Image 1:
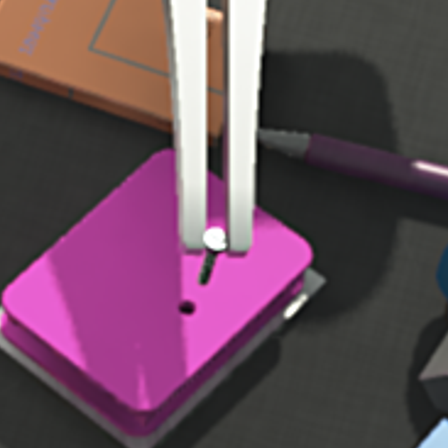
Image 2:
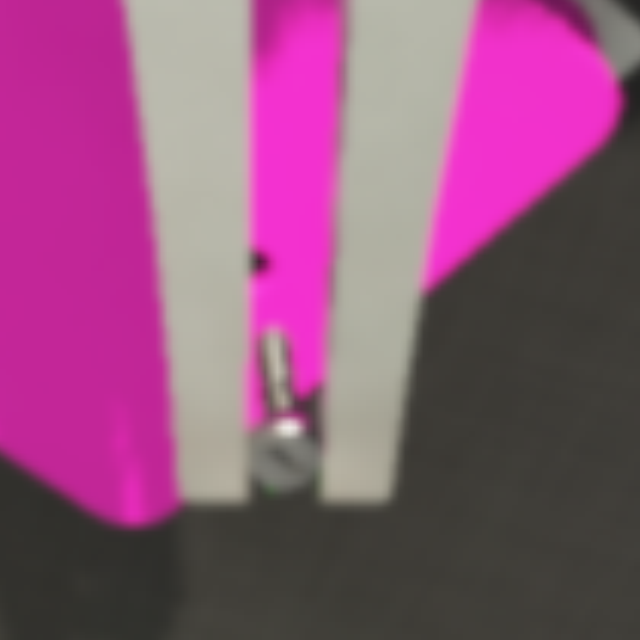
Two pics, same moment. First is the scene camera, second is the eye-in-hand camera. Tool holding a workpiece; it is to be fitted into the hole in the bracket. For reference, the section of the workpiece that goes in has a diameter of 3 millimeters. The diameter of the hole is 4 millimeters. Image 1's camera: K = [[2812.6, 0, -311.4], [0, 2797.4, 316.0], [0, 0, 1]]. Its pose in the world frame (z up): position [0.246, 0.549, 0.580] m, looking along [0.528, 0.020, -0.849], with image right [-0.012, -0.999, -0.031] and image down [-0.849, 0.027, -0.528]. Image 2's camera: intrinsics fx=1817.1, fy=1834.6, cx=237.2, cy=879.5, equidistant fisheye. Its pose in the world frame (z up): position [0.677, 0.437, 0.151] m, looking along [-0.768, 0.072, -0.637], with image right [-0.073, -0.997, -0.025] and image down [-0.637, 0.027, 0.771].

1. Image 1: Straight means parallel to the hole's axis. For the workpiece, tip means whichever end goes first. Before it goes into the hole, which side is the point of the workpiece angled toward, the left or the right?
It's angled toward the left.
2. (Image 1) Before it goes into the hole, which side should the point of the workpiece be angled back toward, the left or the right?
It should be angled back toward the right.
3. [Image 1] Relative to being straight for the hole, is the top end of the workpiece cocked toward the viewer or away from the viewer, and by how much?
Away from the viewer, 4°
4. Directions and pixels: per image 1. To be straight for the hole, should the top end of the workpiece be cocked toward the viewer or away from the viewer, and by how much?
Toward the viewer, 4°
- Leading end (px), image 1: (202, 281)
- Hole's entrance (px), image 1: (187, 308)
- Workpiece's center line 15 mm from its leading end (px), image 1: (215, 243)
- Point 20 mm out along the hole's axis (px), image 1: (198, 262)
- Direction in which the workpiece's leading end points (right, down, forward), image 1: [-0.04, 0.57, 0.82]
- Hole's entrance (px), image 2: (248, 270)
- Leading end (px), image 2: (272, 343)
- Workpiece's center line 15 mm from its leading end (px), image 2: (284, 446)
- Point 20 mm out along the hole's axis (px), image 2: (243, 405)
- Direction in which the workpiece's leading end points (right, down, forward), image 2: [-0.04, -0.73, 0.68]
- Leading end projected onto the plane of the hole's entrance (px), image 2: (273, 268)
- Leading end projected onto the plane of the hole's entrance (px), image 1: (196, 307)
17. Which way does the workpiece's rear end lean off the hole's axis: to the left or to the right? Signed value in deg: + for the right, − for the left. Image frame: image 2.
4
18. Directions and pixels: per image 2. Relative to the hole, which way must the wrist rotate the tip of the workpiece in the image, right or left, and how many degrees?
Right, 4 degrees
